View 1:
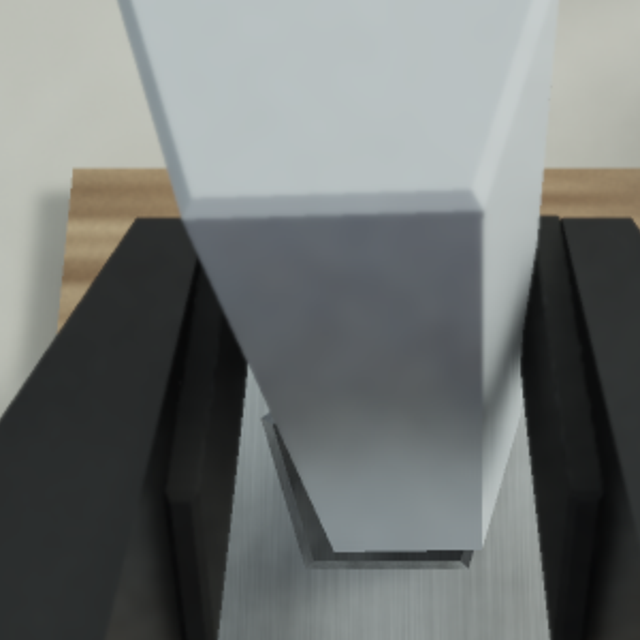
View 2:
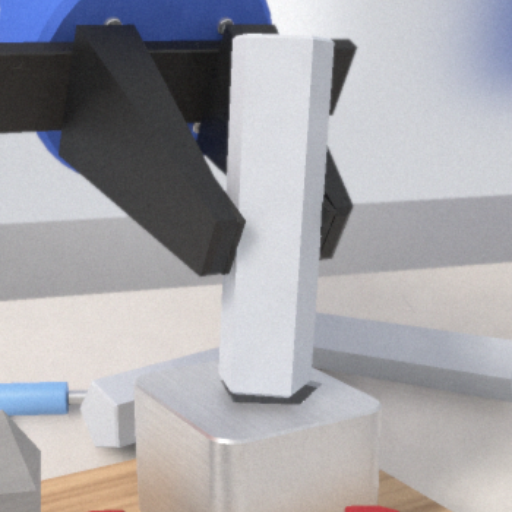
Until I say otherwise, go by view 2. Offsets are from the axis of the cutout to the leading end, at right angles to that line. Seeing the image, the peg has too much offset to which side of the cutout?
The left
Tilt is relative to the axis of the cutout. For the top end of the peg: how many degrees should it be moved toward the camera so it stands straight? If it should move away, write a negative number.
+2°
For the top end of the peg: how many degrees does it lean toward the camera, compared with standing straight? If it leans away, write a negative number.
-2°
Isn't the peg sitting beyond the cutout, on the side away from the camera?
No
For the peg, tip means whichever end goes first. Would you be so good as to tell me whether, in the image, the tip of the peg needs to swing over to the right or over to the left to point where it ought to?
It needs to swing 3° over to the right.
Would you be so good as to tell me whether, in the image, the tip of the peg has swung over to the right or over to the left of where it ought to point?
It has swung 3° over to the left.
